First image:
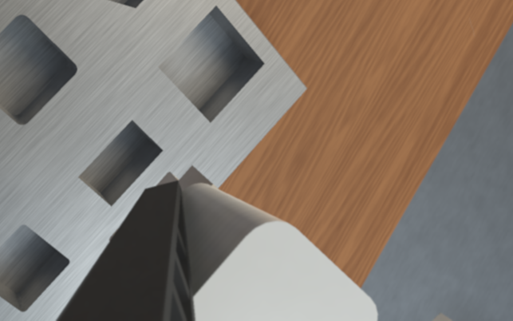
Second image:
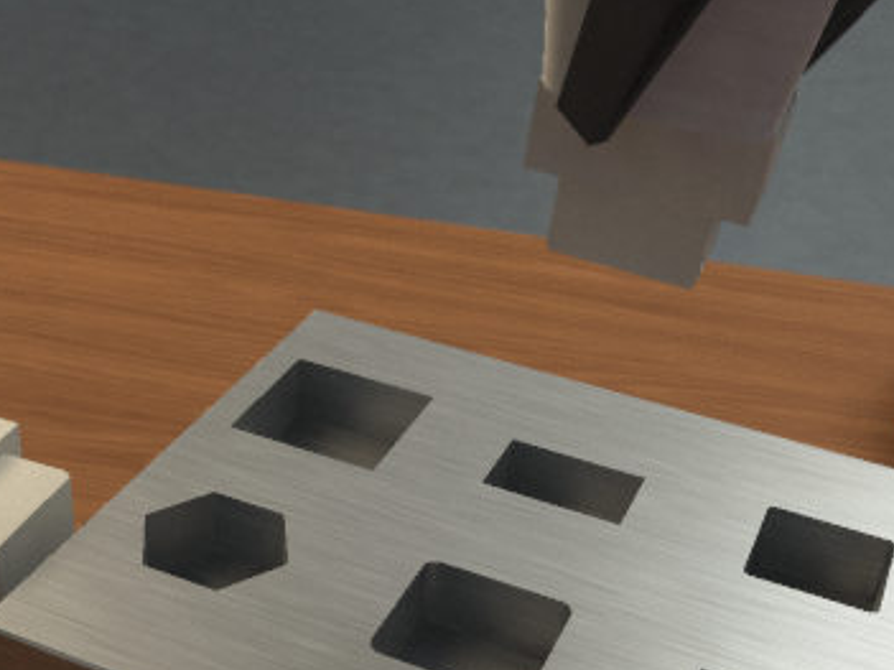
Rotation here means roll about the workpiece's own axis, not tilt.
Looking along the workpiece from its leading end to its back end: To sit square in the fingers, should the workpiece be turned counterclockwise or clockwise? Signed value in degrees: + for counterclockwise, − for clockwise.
27.5

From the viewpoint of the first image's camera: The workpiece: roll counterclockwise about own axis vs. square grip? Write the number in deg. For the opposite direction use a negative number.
27.5

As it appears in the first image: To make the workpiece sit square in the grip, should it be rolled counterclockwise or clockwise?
Clockwise
